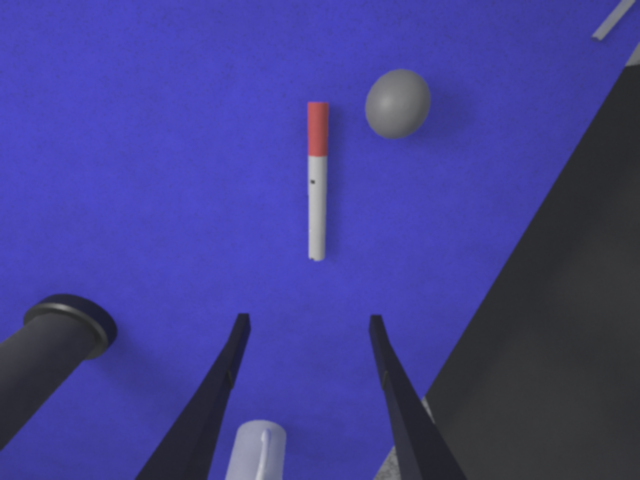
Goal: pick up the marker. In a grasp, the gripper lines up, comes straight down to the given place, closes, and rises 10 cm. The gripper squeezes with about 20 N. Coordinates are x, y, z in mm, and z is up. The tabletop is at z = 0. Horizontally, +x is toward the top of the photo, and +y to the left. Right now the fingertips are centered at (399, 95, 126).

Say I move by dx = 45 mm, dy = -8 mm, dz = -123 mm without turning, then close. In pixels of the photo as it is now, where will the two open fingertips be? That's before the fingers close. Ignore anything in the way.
(284, 188) and (358, 189)

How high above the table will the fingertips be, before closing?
3 mm

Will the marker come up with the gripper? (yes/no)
yes
